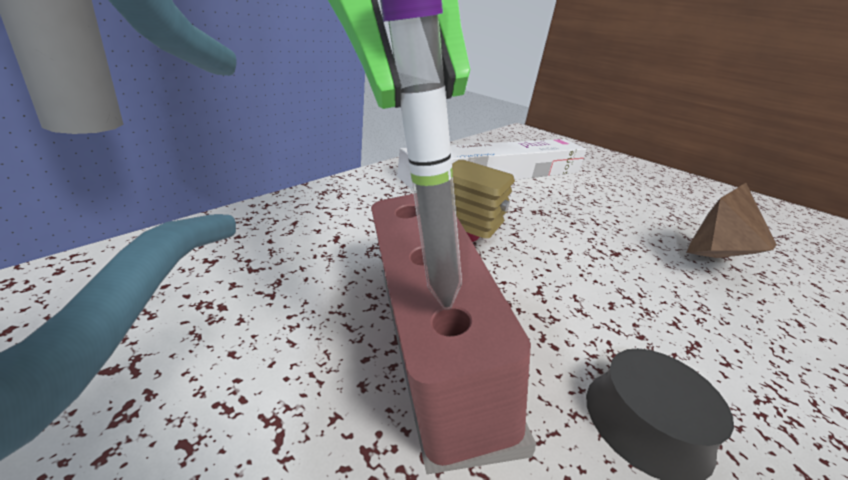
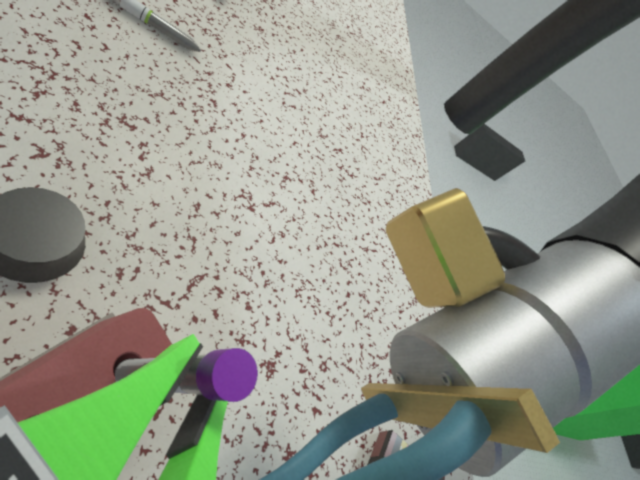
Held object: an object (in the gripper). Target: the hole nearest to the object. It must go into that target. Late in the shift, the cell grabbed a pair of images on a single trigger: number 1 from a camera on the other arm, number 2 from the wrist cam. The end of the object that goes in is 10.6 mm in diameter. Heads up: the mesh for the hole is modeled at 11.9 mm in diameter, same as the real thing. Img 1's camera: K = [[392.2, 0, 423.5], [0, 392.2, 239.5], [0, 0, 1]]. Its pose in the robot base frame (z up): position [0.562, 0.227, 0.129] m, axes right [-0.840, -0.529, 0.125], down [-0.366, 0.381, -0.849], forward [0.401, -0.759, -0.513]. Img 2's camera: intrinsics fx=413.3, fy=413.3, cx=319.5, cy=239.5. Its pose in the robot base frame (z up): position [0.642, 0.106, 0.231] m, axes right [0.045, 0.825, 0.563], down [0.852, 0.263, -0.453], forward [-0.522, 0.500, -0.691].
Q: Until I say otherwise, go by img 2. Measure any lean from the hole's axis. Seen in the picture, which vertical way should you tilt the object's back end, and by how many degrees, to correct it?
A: Up, 2°
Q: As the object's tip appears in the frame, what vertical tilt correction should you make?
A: Tip tilted down
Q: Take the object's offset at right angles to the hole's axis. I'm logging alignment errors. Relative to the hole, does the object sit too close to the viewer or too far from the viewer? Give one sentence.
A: It sits too close to the viewer.
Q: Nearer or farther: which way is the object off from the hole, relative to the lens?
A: Nearer
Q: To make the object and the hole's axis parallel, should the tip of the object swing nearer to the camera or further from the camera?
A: Nearer
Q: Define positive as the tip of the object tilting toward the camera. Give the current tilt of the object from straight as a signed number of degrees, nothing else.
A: -3
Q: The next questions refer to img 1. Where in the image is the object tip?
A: (447, 307)
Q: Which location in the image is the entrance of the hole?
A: (451, 320)
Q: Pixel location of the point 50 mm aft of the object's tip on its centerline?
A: (429, 154)
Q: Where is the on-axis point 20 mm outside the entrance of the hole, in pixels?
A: (446, 270)
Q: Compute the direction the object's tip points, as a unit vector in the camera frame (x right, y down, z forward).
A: [0.12, 0.85, 0.51]
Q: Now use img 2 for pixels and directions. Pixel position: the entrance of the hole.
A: (128, 367)
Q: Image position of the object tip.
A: (121, 373)
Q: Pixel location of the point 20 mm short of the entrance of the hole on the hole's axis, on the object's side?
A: (148, 365)
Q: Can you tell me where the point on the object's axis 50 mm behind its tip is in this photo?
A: (172, 374)
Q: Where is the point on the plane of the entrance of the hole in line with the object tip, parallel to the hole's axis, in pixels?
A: (119, 374)
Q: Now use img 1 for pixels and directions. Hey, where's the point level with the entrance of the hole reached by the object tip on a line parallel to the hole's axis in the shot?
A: (447, 311)
